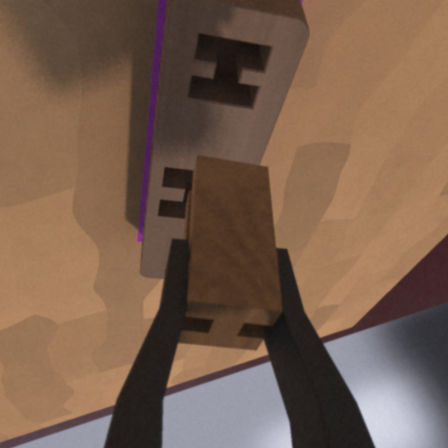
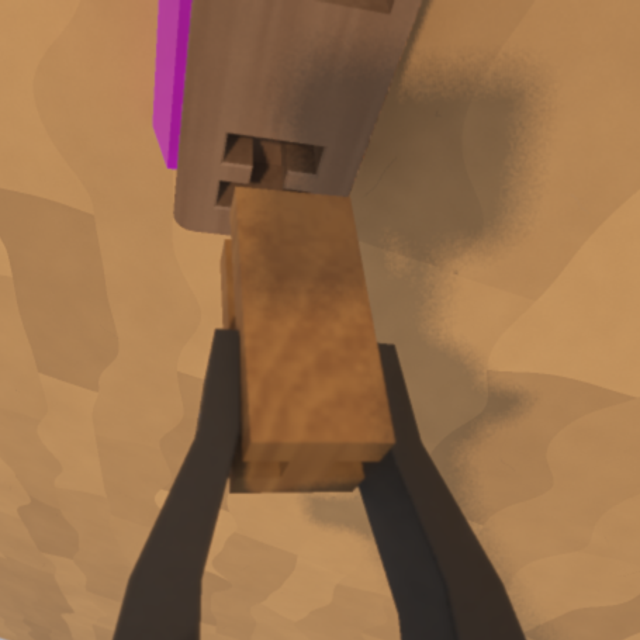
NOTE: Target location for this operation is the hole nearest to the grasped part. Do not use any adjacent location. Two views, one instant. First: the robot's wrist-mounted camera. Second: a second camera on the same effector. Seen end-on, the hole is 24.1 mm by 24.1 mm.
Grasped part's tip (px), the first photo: (225, 186)
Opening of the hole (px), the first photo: (227, 74)
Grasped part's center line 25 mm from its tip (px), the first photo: (225, 246)
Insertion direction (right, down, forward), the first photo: [-0.04, -0.82, 0.57]
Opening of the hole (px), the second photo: (268, 178)
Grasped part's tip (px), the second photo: (281, 231)
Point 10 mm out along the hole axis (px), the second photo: (268, 206)
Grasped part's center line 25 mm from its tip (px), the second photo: (292, 334)
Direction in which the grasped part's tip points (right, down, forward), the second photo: [-0.09, -0.85, 0.52]
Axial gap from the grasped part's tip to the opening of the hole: 35.7 mm
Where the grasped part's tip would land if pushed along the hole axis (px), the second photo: (276, 120)
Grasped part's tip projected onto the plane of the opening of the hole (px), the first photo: (220, 116)
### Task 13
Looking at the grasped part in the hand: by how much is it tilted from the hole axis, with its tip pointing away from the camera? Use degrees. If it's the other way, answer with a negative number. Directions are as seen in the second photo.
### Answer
-3
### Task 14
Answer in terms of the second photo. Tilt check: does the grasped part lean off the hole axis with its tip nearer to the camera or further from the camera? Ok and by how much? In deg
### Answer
3° nearer
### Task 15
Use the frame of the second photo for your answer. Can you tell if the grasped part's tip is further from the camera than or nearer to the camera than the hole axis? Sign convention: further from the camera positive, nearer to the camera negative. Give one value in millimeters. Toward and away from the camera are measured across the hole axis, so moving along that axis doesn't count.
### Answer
-17.7
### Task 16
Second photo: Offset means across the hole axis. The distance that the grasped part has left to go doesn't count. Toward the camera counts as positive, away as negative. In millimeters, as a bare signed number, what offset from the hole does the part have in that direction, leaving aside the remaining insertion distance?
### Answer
17.7
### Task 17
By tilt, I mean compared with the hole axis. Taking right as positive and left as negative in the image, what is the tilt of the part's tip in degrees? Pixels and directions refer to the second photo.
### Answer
-3°
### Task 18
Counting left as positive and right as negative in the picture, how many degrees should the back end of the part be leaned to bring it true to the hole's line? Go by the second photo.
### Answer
3°
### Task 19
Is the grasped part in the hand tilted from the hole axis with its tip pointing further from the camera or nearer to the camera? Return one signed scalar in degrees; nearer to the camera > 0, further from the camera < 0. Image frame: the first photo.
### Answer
-4
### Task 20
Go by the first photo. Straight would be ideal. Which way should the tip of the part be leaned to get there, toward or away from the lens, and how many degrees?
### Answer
Toward the lens, 4°
